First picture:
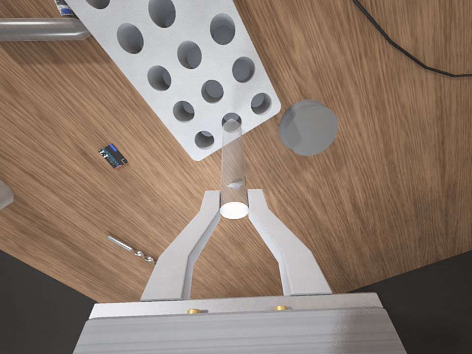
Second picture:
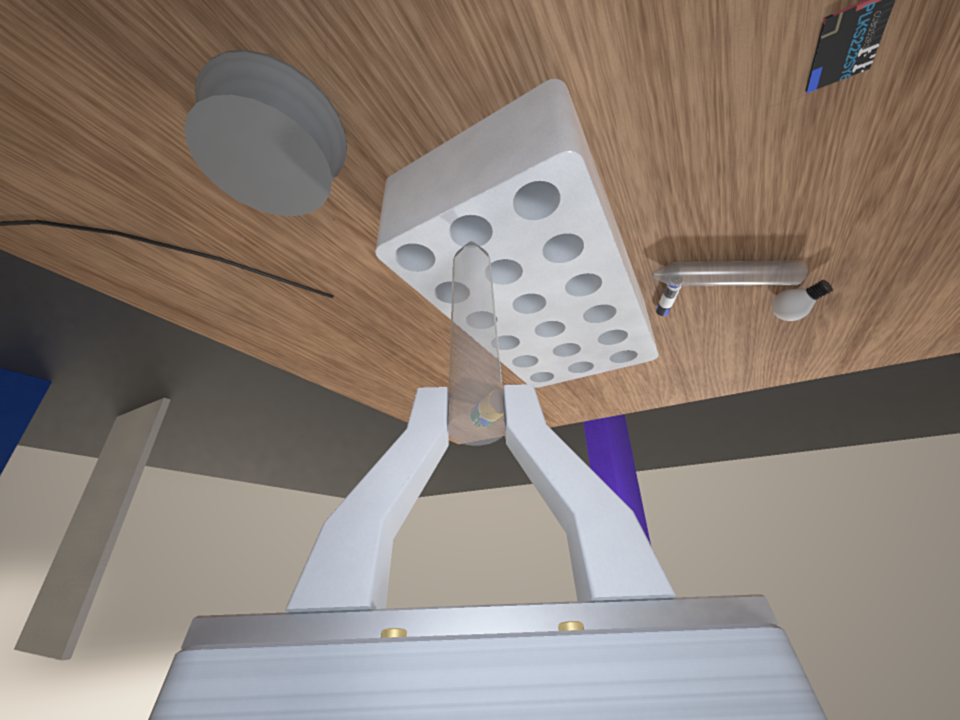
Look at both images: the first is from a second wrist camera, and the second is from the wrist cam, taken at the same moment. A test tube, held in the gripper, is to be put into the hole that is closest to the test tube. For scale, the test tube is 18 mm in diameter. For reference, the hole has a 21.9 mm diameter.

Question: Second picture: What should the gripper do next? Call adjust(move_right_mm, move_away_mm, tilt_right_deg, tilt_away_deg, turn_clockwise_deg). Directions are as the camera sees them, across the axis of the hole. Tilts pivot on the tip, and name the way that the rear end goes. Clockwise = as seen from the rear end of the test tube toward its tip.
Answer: adjust(-0.1, -4.0, -1, 16, 0)
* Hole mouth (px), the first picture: [231, 123]
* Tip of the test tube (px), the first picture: [231, 120]
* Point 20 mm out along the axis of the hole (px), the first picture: [232, 128]
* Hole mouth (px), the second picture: [470, 232]
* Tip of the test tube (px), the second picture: [471, 245]
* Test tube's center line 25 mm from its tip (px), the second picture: [472, 272]
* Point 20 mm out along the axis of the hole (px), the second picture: [471, 262]
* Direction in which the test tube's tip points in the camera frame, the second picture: [-0.03, -0.72, 0.70]
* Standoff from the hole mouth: 0.48 cm
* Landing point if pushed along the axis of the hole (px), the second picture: [471, 238]
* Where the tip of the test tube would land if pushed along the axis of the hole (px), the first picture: [231, 119]
